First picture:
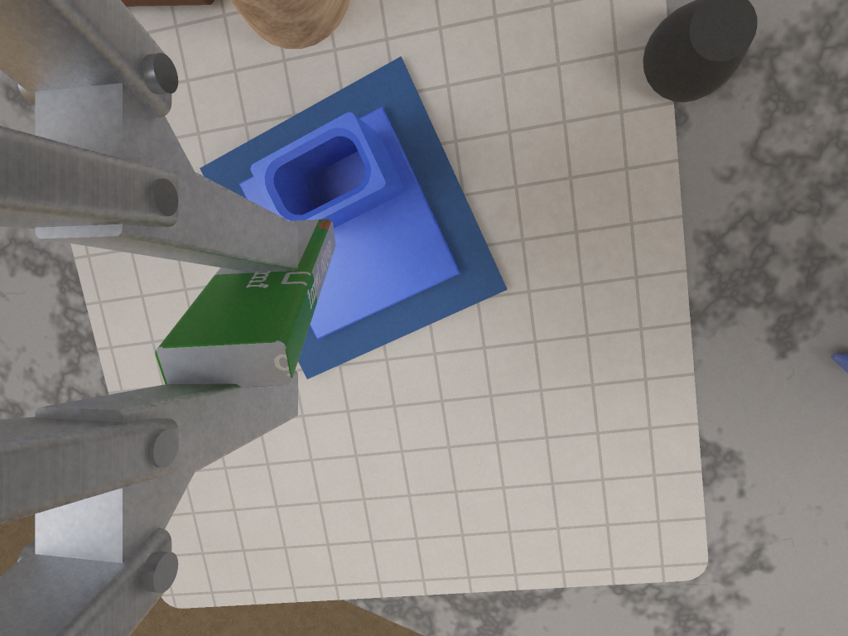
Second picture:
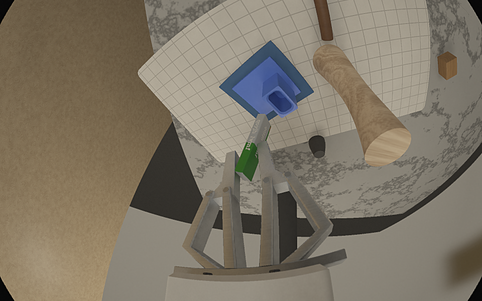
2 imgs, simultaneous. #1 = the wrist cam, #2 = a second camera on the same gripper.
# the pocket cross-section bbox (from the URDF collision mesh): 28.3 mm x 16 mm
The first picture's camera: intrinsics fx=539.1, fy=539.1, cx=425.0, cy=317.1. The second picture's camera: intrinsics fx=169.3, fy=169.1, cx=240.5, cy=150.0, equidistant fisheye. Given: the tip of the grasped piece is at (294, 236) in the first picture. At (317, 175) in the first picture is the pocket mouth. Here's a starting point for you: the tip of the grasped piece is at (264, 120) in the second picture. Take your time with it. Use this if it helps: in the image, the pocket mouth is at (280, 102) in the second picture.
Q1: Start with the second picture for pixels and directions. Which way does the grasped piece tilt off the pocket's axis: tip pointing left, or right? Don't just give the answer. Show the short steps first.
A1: Tip at (264, 120)
50 mm back along its center line: (247, 164)
If it were straight, that would be at (262, 160)
The difference has a component of 16.0 px left
At about 1.19 px/mm, that's 16.0 / 1.19 = 13.4 mm
Its back end leans asin(13.4 / 50) = 16° that way, so its tip points right
Answer: Right

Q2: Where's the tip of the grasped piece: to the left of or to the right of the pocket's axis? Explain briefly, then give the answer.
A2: Tip at (264, 120), pocket at (280, 102)
Gap along the axis ≈ 24.3 mm
Pushed straight in, it lands at (265, 106)
Its miss has a component of 15.0 px left
Scale that way ≈ 0.91 px/mm
Offset = 15.0 / 0.91 = 16.5 mm
Answer: Left

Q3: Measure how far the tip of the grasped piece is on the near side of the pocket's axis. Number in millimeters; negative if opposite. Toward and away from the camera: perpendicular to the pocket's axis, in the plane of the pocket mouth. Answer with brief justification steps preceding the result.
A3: The second picture: tip at (264, 120), pocket at (280, 102)
The first picture: tip at (294, 236), pocket at (317, 175)
Let g be the gap along the axis, d the offset away from the second picture's camera, and s the offset to the right in the second picture
s ≈ -16.5 mm
In the second picture it looks 16.6 mm out along the axis: 0.55 g + 0.83 d + 0.07 s = 16.6
In the first picture it looks 2.4 mm out along the axis: 0.32 g - 0.95 d + 0.02 s = 2.4
Solving: g = 24.3 mm, d = 5.3 mm
Answer: -5.3

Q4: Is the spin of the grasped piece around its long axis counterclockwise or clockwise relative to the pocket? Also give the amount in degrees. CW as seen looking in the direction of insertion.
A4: Clockwise, 24 deg

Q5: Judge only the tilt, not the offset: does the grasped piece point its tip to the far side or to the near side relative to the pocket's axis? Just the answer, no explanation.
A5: Near side

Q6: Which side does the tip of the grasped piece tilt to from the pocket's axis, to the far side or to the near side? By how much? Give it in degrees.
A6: Near side, 13 deg

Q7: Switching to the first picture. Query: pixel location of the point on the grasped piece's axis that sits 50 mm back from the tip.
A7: (244, 330)

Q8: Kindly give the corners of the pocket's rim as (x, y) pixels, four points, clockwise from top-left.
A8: (265, 172), (346, 128), (370, 179), (289, 220)

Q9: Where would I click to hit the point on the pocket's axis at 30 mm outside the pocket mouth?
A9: (278, 165)

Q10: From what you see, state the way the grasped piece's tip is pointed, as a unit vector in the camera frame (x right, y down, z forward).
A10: [-0.03, -0.47, 0.88]

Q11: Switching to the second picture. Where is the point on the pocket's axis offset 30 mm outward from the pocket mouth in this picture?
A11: (281, 120)

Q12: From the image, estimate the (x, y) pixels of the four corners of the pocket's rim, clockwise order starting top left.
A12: (266, 98), (277, 90), (293, 107), (282, 114)

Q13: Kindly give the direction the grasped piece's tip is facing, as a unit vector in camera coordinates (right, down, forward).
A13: [0.36, -0.85, 0.39]

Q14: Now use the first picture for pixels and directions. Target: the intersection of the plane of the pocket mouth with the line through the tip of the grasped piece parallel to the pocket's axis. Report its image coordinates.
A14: (323, 234)

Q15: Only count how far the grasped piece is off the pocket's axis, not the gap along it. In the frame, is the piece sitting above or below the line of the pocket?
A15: Below
